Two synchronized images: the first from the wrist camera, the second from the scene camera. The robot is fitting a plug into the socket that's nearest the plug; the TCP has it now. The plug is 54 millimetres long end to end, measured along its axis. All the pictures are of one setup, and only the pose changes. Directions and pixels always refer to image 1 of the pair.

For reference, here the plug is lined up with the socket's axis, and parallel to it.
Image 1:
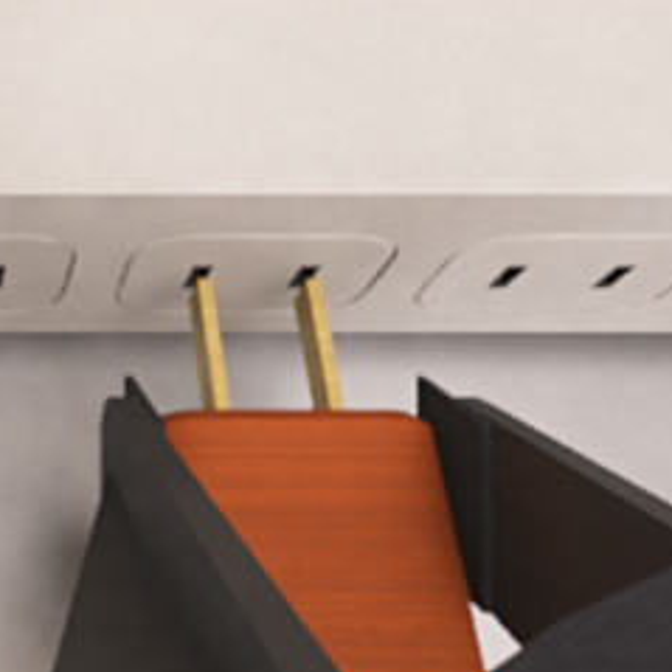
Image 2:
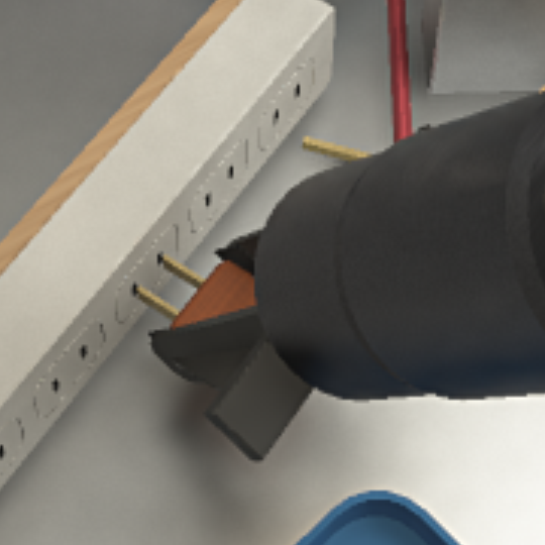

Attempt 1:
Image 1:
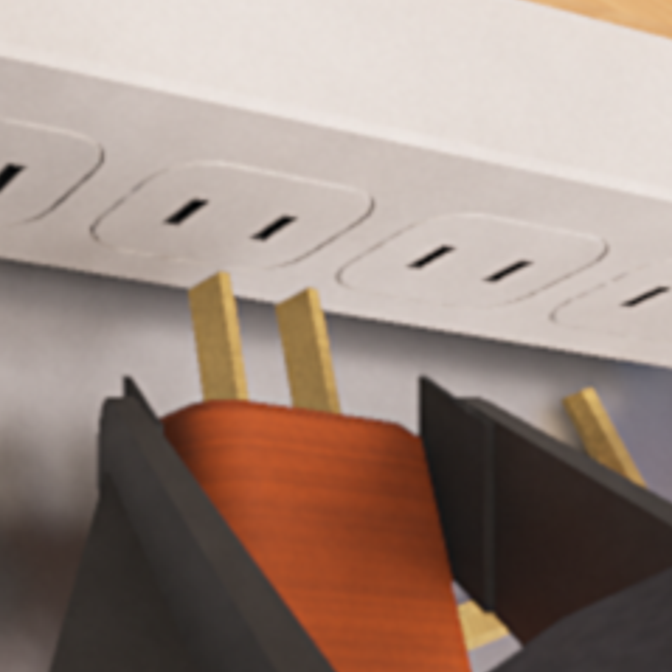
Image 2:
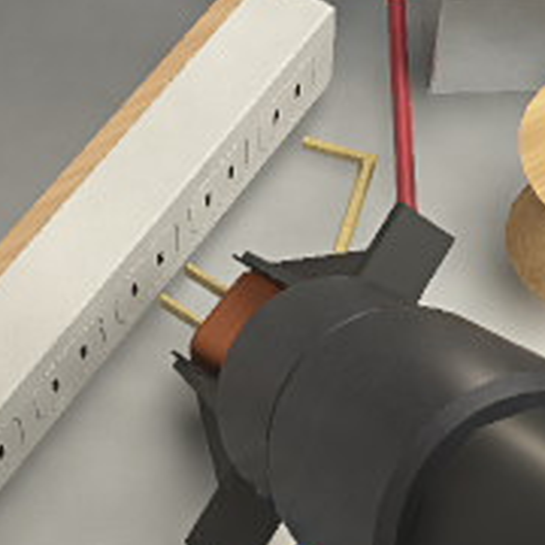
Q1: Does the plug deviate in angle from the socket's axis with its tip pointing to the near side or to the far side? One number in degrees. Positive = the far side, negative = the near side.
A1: -1.6
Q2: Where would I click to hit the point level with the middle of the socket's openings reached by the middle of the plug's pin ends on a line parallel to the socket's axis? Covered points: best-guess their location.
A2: [240, 224]
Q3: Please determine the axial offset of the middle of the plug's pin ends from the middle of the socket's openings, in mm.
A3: 8 mm

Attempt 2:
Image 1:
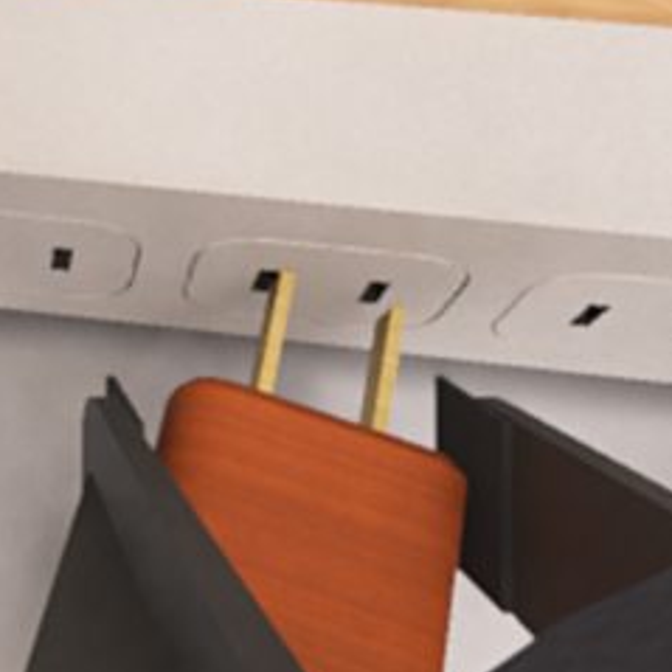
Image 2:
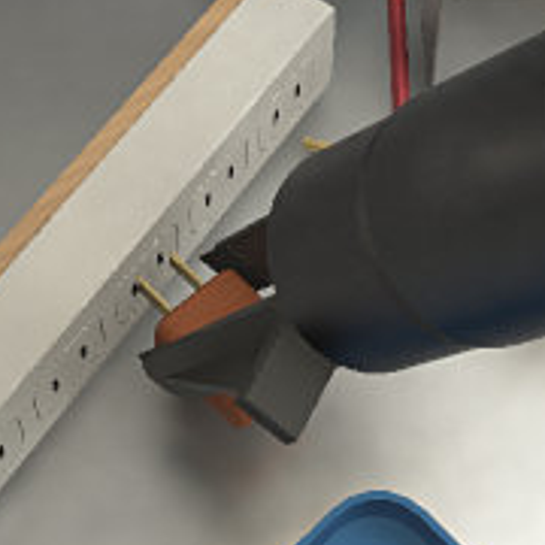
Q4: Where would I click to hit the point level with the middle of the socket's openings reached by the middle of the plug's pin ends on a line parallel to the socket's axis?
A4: [336, 282]
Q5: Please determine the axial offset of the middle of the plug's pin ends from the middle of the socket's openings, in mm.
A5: 2 mm

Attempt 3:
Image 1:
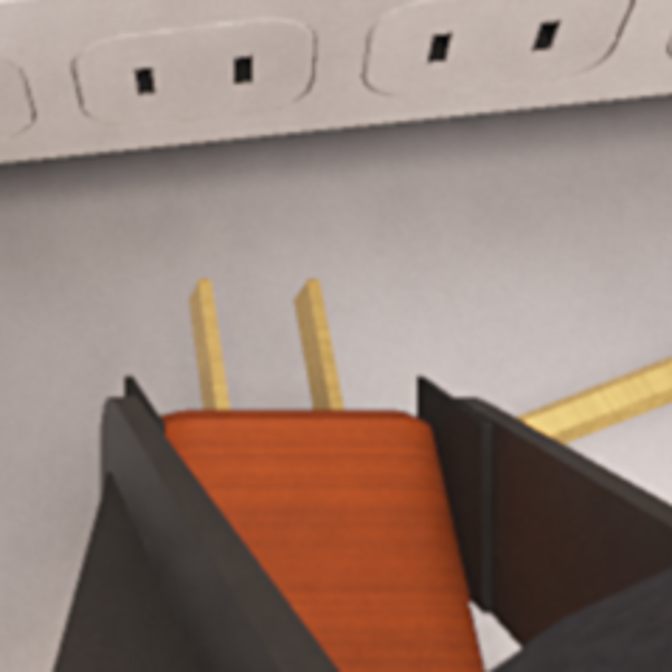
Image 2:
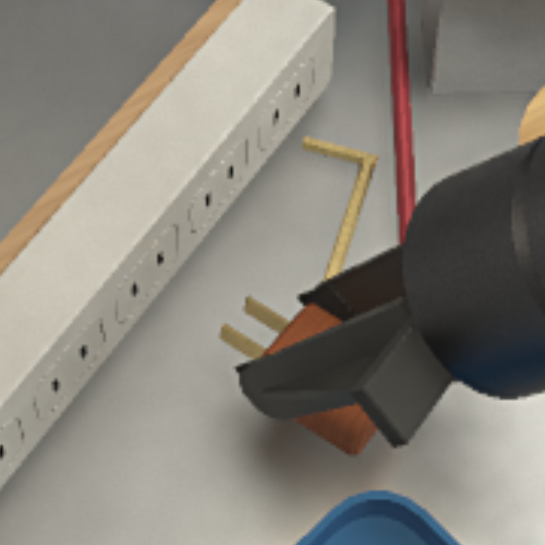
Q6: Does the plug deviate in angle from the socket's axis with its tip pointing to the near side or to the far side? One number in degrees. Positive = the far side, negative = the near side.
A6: 0.0
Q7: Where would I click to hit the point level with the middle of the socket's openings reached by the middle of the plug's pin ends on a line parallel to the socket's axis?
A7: [217, 73]
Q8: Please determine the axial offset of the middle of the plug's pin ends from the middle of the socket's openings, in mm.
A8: 29 mm
